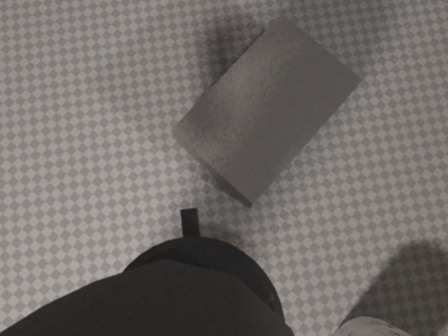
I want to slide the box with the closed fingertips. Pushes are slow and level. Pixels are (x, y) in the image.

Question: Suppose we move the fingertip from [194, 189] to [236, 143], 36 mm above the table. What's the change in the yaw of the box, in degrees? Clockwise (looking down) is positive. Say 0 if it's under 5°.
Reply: 0
